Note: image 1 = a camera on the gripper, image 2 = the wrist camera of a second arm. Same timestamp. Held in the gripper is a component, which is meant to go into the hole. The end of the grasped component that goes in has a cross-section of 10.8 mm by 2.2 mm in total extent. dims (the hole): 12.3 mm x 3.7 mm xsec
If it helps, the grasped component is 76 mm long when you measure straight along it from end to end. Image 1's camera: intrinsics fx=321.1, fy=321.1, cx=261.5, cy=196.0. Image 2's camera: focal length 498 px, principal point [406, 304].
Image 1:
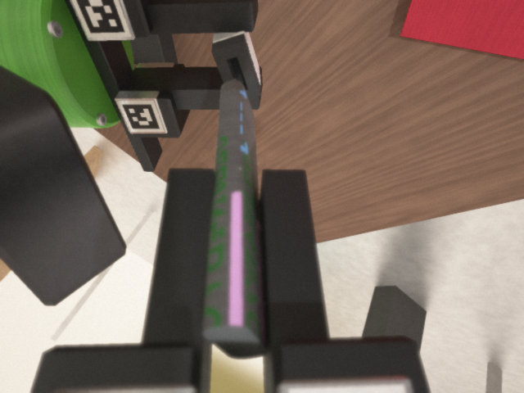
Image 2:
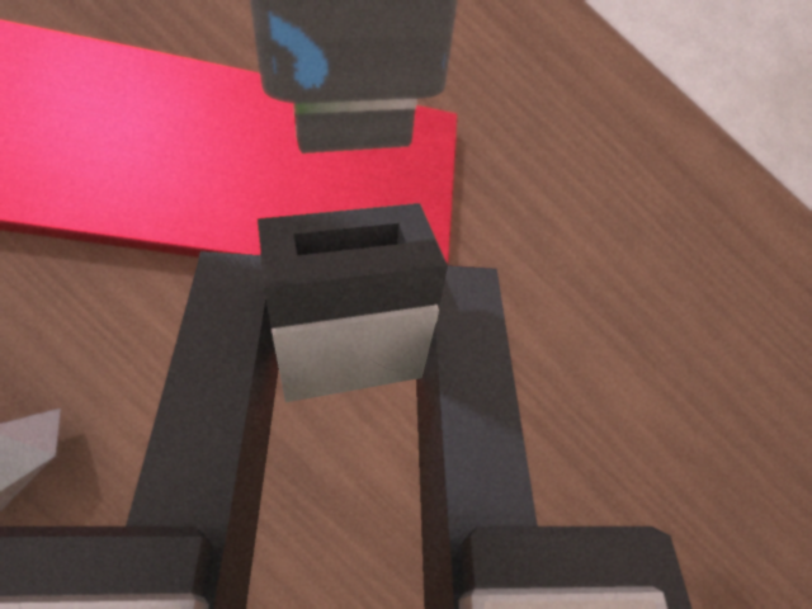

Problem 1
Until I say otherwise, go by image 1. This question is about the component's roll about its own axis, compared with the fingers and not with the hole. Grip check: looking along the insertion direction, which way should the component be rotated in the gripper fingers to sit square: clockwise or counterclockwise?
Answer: Clockwise

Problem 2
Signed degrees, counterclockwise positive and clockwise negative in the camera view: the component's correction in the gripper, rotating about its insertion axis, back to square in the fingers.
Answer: -19°

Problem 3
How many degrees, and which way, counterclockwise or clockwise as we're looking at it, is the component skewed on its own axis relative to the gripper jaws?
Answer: 19 degrees counterclockwise
